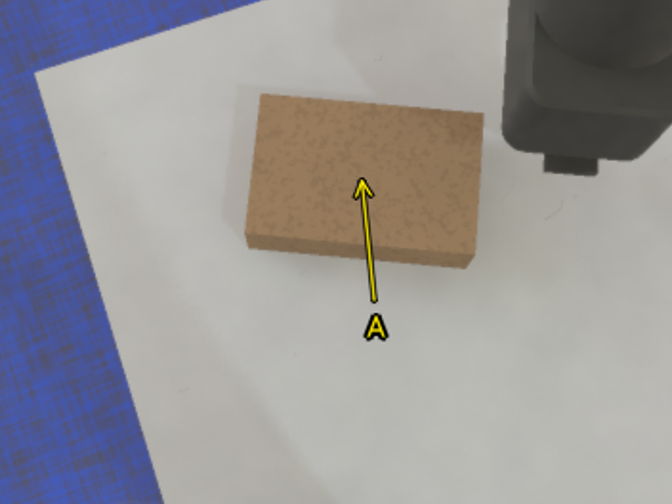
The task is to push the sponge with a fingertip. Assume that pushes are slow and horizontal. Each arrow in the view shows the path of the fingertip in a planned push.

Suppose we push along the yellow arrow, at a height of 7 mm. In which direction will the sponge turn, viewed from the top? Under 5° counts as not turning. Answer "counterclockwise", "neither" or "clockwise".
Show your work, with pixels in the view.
The push goes from (374, 300) to (362, 180).
In the view, it goes mostly up.
The center of mass is at (364, 182). Projected to the push's height, it's at (363, 186).
The push's line passes through the center of mass.
Pushing up, through the center of mass, slides it with almost no turn.
Answer: neither
